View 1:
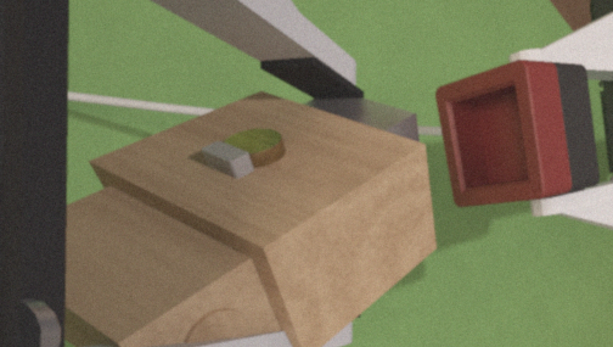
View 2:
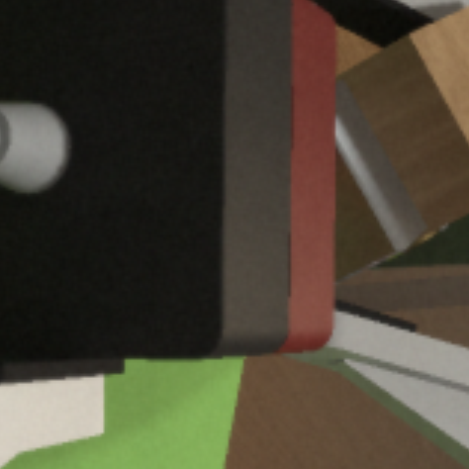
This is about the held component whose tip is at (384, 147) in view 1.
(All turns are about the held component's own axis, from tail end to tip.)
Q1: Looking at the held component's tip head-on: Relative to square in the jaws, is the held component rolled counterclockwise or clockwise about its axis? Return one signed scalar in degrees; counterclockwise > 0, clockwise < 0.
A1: 24
